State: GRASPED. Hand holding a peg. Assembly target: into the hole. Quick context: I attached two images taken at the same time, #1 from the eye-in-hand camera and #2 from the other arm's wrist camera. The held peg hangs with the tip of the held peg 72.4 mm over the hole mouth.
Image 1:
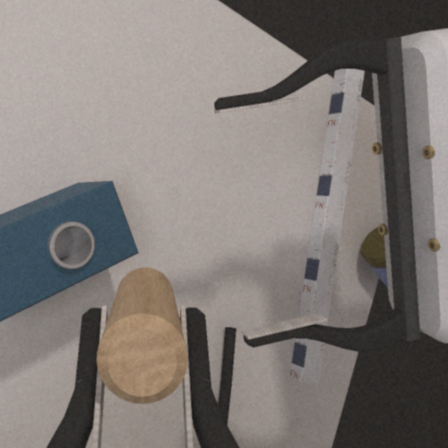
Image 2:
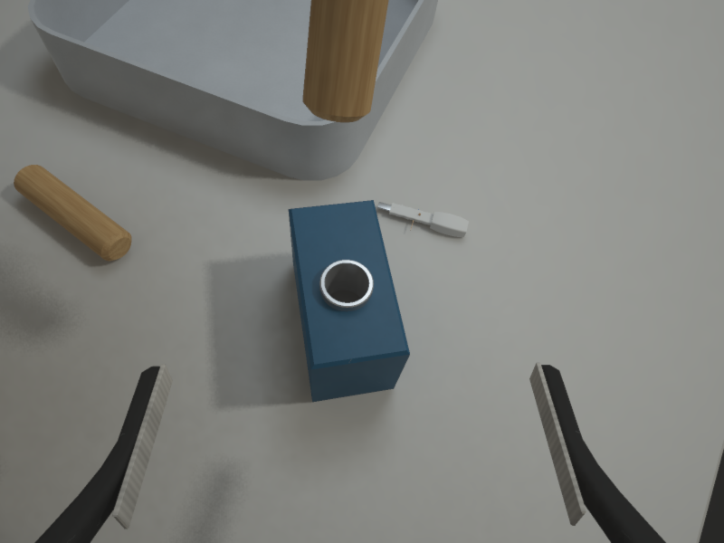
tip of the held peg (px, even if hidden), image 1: [145, 294]
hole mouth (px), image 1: [73, 245]
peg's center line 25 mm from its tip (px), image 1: [144, 314]
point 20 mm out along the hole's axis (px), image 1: [91, 250]
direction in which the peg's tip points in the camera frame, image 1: [-0.01, -0.03, 1.00]
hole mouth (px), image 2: [346, 282]
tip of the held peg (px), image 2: [335, 113]
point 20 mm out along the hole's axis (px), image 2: [350, 253]
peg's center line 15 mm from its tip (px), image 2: [344, 42]
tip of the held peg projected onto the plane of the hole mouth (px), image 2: [329, 267]
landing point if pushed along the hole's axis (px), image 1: [62, 264]
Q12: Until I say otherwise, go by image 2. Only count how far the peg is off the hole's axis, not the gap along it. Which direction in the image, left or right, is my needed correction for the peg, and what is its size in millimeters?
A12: Right, 6 mm
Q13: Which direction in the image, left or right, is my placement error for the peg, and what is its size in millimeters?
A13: Left, 6 mm
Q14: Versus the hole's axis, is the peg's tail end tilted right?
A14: yes
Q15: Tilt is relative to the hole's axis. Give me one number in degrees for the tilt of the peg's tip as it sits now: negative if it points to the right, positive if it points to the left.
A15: +4°
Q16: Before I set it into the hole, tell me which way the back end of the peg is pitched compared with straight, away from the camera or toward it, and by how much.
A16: Away from the camera by 27°
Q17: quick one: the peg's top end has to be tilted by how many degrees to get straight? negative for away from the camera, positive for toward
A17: +27°
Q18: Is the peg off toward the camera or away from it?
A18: away
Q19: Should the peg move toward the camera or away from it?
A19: toward
